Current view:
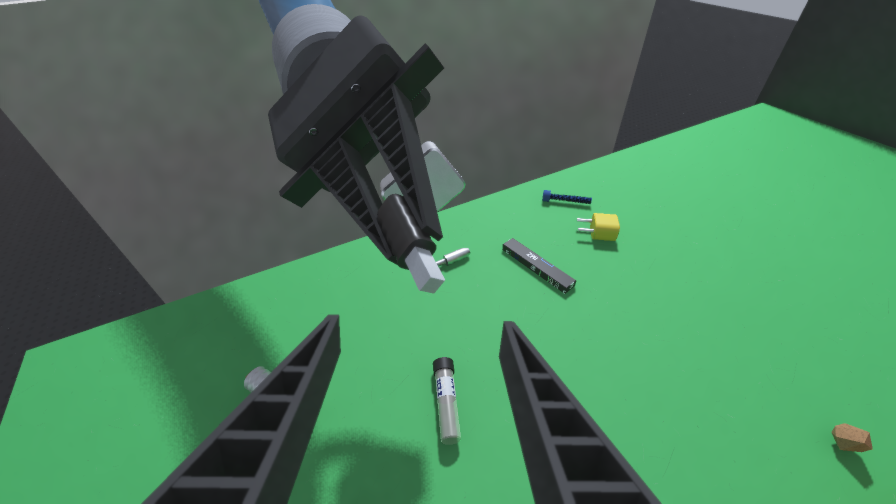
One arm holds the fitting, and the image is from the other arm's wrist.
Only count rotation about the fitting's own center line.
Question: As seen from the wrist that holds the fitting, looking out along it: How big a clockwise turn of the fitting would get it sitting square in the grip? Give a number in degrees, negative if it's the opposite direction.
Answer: -14
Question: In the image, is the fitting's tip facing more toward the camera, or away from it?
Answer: toward
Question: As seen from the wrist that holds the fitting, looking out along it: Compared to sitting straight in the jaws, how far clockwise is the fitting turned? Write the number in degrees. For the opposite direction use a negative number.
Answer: 14
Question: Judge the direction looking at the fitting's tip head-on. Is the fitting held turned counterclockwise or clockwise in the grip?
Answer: counterclockwise
